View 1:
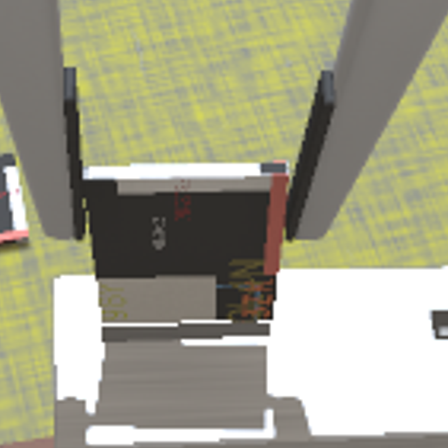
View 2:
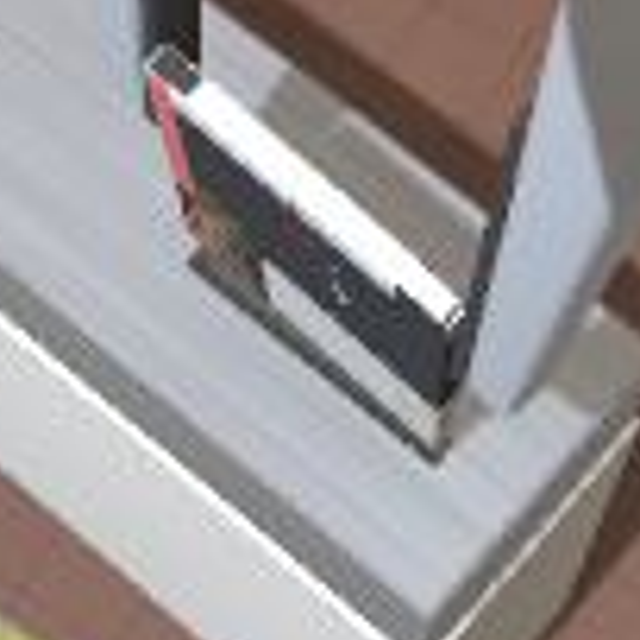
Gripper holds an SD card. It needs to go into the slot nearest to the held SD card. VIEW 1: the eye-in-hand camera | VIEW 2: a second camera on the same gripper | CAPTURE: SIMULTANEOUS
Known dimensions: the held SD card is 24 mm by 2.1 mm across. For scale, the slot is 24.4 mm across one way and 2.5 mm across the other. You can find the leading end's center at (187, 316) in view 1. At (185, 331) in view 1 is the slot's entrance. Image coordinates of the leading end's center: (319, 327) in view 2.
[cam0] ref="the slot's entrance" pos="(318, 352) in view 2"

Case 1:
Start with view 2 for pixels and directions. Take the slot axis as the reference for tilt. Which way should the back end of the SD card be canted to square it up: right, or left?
It should be canted right.

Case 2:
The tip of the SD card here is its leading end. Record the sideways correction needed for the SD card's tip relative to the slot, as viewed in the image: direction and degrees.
Left, 2°

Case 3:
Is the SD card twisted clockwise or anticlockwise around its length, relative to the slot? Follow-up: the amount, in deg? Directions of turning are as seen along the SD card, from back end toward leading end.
2° clockwise

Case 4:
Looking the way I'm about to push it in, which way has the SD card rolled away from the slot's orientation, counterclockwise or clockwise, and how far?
Clockwise, 2°.

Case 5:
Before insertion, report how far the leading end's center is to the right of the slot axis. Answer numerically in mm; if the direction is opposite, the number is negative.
0.1

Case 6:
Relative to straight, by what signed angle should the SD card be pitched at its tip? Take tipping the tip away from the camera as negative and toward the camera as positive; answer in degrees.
+6°

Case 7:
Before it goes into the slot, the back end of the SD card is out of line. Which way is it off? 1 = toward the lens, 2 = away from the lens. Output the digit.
1
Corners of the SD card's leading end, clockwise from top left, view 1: (101, 312), (272, 308), (273, 321), (101, 325)
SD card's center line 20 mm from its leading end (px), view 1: (186, 231)
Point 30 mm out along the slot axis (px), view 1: (197, 221)
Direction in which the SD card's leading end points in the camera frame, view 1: [0.05, 0.46, 0.88]
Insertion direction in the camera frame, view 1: [0.00, 0.38, 0.93]
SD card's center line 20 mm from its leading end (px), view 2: (310, 243)
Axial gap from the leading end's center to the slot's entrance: 5.0 mm
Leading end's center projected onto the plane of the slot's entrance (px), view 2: (319, 351)
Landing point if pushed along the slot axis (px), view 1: (185, 332)

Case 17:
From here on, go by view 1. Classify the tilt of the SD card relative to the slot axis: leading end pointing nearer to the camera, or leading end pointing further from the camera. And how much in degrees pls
5° nearer

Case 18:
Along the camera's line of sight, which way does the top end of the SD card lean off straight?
Away from the camera
